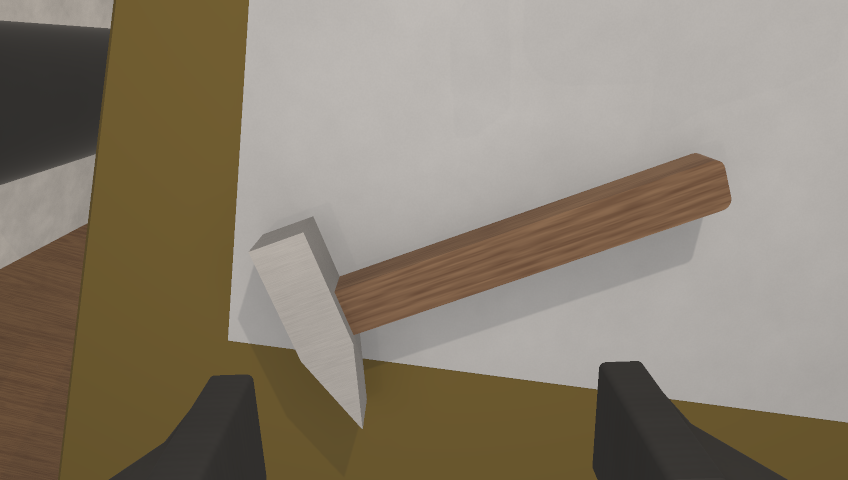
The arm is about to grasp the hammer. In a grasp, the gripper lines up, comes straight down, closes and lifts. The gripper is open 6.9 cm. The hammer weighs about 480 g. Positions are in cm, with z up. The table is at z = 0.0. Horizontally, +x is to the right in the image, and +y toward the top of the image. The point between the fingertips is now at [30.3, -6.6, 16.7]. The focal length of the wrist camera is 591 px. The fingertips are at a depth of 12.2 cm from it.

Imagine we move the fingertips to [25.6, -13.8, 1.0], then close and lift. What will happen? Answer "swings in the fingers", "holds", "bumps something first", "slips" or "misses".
holds

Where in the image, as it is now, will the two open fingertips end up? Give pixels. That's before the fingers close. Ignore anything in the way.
[255, 361] and [394, 356]

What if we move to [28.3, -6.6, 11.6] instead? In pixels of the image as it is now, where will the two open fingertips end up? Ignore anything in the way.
[233, 321] and [472, 312]

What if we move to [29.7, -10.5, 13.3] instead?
[278, 474] and [524, 466]

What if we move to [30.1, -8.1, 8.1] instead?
[317, 316] and [513, 309]
